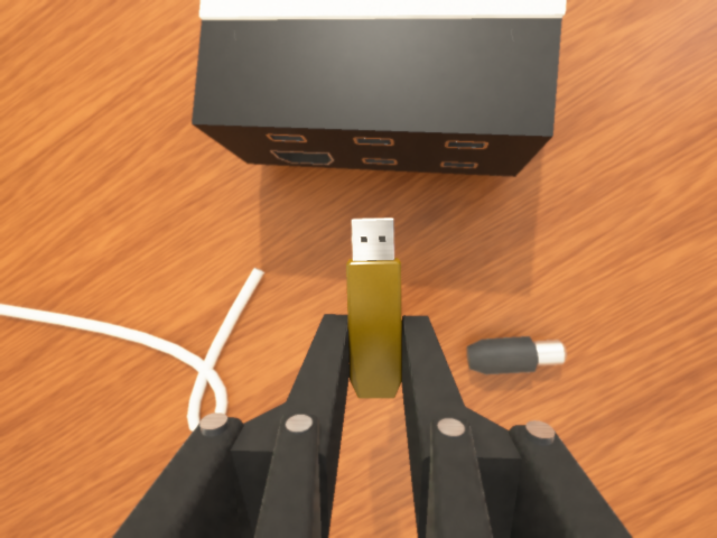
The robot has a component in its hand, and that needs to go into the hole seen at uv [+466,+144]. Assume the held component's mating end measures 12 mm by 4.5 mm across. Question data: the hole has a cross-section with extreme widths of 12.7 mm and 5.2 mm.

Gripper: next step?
Swing the component's tail end 5° left and 11° towards the camera, pivoting on its tip. Twist it 6° counterclockwise, as seen from its tail end. Shift the component 27.8 mm right and 32.0 mm away from the camera. Then slide it straight in.
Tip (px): [372, 219]
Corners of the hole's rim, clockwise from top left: [448, 141], [485, 142], [482, 147], [447, 146]
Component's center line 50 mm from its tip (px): [376, 382]
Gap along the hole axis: 34.1 mm
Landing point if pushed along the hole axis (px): [382, 103]
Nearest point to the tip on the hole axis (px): [458, 238]
